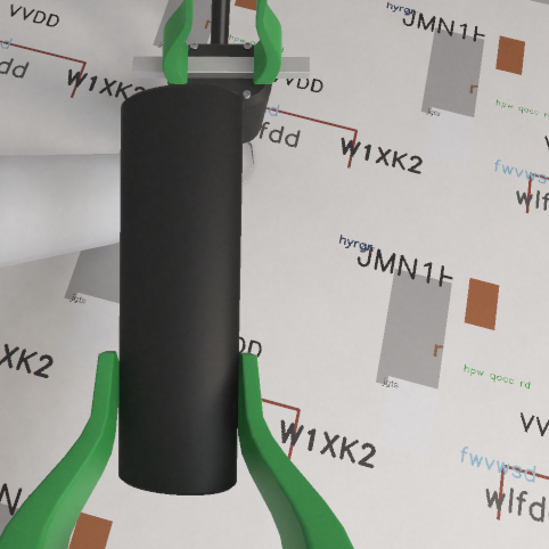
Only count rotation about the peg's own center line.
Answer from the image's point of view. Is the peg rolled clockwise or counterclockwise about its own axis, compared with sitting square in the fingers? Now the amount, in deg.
12° counterclockwise
